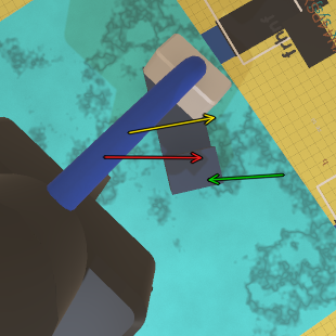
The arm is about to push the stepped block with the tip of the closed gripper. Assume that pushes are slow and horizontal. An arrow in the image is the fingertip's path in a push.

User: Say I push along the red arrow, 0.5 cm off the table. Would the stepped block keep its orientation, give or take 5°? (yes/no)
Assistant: no
